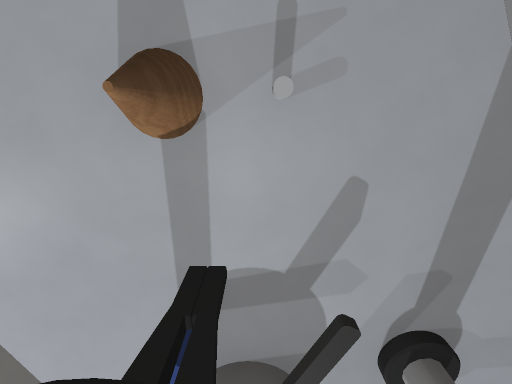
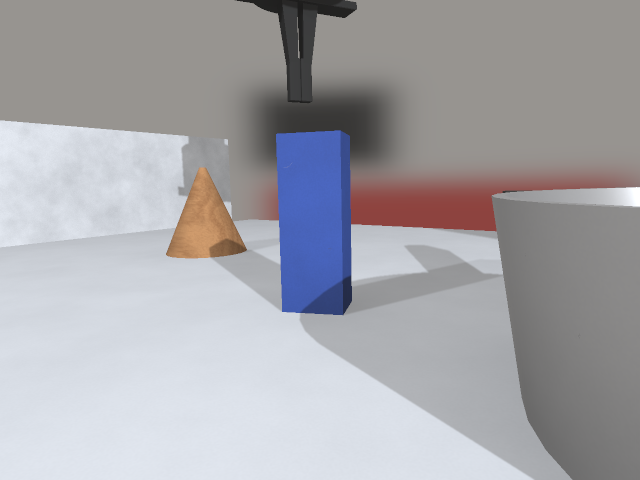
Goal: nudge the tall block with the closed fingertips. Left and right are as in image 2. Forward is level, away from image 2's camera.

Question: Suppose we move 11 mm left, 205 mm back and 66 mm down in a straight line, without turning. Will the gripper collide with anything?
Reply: Yes
